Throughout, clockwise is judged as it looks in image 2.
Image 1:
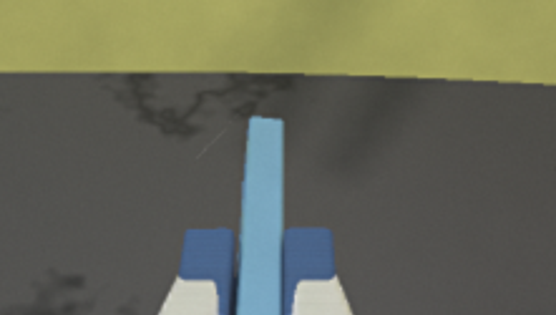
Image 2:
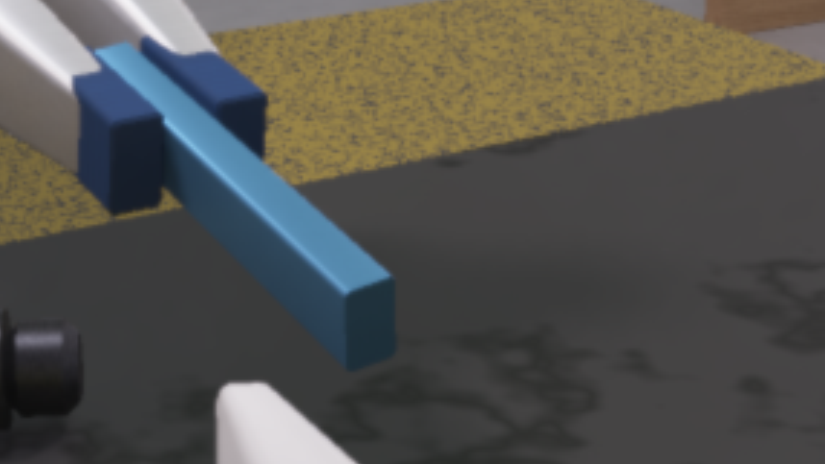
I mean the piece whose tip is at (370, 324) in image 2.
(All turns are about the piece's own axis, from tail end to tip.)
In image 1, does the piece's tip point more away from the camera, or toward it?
Away
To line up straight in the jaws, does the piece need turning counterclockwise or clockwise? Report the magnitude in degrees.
Clockwise, 7°
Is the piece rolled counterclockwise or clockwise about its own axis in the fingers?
Counterclockwise
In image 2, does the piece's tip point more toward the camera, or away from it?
Toward
